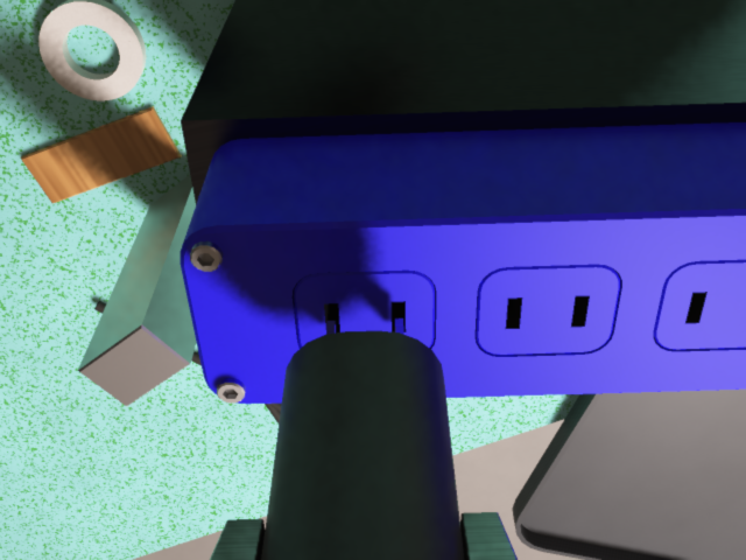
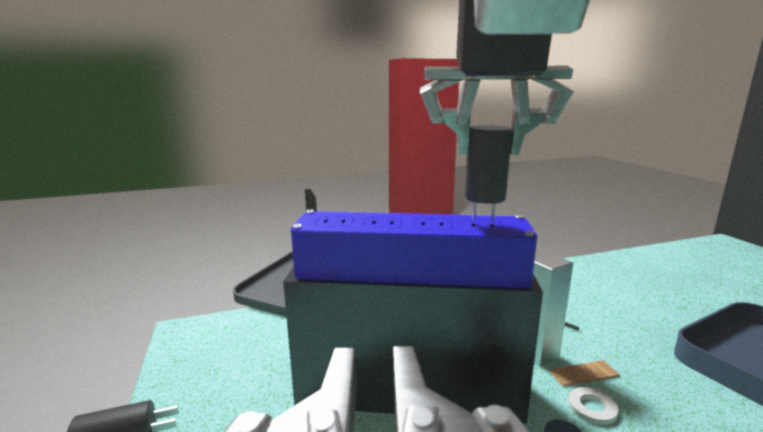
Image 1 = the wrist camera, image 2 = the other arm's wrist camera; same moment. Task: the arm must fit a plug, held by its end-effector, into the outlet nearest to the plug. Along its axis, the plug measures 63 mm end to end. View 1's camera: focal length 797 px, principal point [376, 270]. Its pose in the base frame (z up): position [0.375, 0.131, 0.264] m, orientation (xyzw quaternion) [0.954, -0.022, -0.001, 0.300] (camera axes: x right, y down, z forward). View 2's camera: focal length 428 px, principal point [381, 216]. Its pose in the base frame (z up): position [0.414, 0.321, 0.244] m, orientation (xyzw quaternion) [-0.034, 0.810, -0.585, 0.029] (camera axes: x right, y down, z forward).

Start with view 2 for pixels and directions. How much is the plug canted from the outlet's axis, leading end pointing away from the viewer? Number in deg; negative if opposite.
0
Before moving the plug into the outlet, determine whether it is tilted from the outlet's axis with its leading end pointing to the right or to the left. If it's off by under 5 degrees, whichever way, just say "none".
none
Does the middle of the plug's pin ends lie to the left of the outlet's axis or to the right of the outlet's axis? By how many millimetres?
0.1 mm left
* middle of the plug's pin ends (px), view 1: [365, 331]
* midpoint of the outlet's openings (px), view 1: [365, 318]
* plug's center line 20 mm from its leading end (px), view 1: [365, 406]
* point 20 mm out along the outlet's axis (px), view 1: [365, 390]
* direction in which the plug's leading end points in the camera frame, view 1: [-0.01, -0.57, 0.82]
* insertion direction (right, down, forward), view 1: [-0.01, -0.57, 0.82]
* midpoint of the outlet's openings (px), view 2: [482, 225]
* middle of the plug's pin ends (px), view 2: [483, 220]
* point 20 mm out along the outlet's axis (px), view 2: [484, 197]
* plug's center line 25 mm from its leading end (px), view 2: [485, 185]
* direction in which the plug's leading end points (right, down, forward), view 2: [0.00, 0.95, 0.32]
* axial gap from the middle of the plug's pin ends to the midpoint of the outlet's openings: 3.4 mm
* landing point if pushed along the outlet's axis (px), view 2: [482, 224]
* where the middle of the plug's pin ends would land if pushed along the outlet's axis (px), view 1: [365, 320]
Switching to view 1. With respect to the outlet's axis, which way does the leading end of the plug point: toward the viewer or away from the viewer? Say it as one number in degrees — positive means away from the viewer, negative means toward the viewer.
0
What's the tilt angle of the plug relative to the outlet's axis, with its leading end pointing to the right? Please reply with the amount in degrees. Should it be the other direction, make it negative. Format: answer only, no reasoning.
0
